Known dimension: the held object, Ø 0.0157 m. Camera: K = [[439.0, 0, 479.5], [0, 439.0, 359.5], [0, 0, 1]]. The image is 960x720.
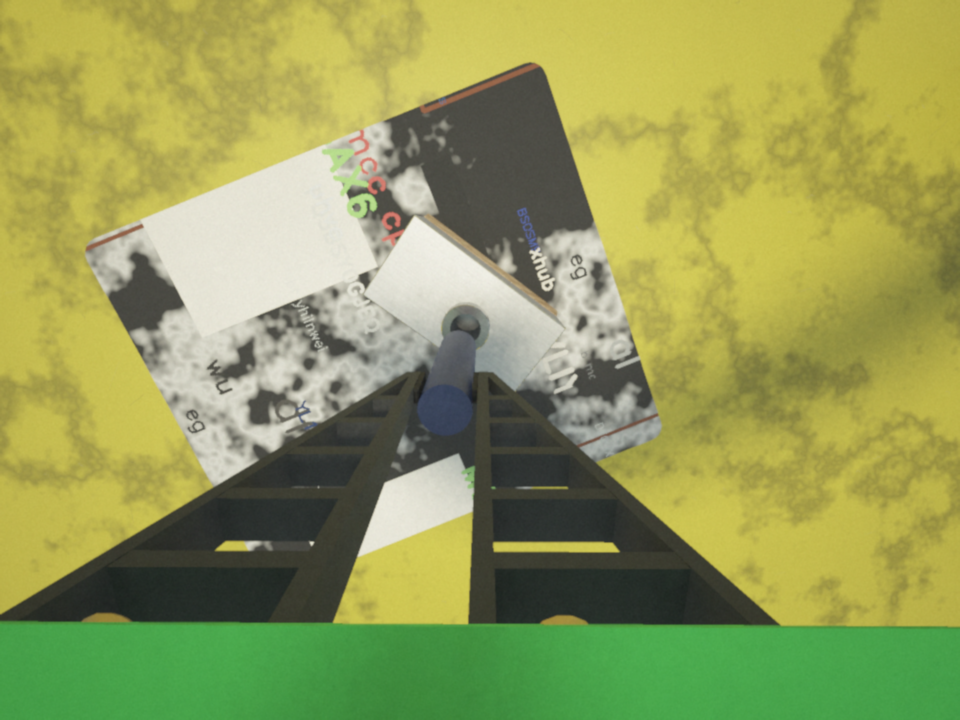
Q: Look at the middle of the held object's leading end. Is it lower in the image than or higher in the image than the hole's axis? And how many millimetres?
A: higher, 0.8 mm
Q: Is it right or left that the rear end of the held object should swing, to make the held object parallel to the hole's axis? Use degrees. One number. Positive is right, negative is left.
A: -1
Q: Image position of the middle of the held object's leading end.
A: [458, 348]
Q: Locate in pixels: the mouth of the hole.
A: [465, 329]
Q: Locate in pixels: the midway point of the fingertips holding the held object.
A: [449, 377]
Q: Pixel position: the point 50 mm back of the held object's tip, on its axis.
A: [450, 386]
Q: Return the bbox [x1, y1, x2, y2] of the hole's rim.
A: [450, 313, 480, 343]
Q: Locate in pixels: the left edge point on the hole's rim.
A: [450, 329]
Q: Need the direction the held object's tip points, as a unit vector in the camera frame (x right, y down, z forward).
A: [0.01, -0.28, 0.96]
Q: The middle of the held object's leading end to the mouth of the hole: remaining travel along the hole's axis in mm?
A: Hard to tell from nearly end-on: about 40 to 64 mm. A look from the side would settle it.
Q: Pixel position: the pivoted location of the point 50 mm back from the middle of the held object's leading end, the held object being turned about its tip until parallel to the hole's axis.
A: [448, 386]
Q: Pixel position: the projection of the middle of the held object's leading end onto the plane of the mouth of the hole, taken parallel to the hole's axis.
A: [463, 327]
